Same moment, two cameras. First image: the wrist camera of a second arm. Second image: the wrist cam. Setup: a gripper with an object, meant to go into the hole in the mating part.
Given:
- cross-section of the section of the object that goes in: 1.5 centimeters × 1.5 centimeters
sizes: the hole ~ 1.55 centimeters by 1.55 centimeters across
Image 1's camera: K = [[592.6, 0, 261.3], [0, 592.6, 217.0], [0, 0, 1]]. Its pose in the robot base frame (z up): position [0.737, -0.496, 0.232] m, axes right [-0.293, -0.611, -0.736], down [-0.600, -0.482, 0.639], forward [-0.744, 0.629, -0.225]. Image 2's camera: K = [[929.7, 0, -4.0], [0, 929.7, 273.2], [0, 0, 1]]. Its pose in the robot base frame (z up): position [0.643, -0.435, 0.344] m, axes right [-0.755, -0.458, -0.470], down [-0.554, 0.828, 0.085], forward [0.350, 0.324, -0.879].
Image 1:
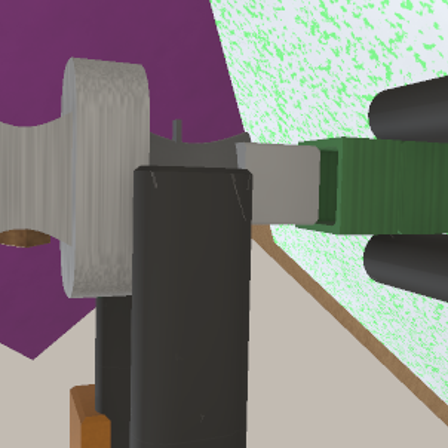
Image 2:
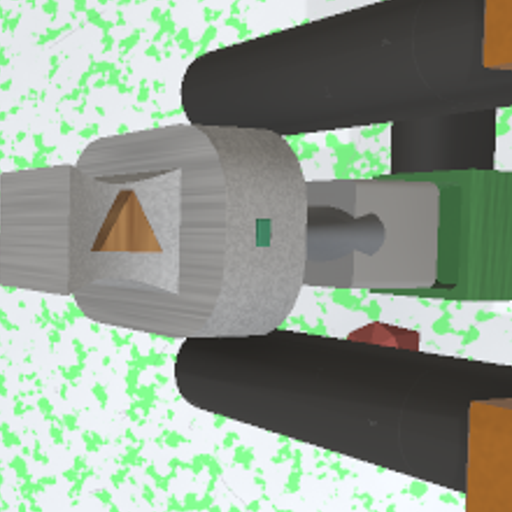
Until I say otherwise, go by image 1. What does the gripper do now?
It's lined up and straight, so push it straight in.
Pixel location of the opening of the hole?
(317, 185)
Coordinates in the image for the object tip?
(301, 185)
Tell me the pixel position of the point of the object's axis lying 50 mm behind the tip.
(36, 178)
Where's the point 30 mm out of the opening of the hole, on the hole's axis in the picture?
(173, 181)
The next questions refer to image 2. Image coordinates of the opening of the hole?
(416, 234)
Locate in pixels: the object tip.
(398, 234)
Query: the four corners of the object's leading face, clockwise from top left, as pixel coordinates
(364, 188), (439, 184), (435, 285), (361, 279)
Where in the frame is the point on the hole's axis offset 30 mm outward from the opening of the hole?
(251, 232)
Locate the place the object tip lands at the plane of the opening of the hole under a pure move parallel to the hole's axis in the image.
(416, 234)
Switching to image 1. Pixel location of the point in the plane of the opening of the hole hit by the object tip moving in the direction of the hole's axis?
(317, 185)
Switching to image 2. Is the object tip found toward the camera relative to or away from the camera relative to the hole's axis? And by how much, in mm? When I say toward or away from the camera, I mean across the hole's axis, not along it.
0 mm
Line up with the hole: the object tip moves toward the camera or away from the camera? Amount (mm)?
0 mm
